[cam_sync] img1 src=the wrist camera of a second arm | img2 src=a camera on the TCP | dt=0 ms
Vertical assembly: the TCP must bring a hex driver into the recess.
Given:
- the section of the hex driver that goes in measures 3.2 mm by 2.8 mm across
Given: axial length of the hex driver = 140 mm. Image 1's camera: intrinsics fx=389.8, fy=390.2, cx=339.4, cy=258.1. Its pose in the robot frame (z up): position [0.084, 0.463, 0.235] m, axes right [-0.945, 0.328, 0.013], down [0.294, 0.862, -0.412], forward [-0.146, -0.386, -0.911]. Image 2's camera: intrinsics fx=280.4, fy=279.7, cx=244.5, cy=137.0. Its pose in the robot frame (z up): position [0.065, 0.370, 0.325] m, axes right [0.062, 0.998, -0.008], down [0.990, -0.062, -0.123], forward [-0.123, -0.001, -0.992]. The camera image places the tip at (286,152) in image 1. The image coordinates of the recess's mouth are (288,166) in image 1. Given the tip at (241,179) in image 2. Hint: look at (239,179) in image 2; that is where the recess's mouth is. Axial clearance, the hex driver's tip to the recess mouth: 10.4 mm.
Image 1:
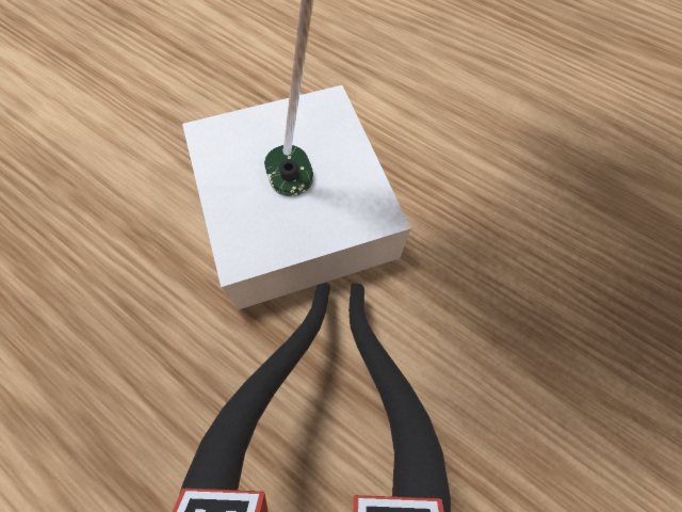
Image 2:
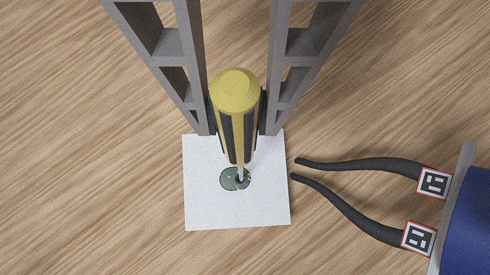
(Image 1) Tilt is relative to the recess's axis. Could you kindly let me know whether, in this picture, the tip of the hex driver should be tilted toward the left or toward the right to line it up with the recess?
The tip should be tilted toward the right.

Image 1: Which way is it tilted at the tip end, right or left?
left

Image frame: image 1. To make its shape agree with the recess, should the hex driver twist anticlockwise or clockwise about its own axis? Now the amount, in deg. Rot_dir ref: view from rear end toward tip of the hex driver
Can't tell exactly from this view: probably between 24° clockwise and 15° anticlockwise. I'd look again from closer, or from another side.

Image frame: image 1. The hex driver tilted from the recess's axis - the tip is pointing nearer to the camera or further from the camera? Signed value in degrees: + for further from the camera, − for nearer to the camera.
-1

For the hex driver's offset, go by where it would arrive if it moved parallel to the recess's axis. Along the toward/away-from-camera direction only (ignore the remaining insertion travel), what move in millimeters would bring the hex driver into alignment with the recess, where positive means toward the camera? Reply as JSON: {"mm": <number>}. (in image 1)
{"mm": -2}

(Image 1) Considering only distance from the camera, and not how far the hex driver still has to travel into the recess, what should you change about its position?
Move it farther from the camera

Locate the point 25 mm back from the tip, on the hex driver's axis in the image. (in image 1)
(294,99)

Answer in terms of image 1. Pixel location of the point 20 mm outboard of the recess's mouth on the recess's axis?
(282,131)

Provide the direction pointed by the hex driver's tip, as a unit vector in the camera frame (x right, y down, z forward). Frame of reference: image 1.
[-0.21, 0.45, 0.87]

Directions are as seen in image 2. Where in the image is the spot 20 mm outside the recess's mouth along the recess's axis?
(238,179)

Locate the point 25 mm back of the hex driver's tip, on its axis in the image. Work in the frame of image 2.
(240,172)

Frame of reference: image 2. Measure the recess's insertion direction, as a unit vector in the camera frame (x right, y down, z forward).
[0.01, 0.12, 0.99]

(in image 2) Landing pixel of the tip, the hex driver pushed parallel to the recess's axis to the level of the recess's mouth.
(241,179)

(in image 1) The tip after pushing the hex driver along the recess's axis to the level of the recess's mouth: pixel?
(289,169)
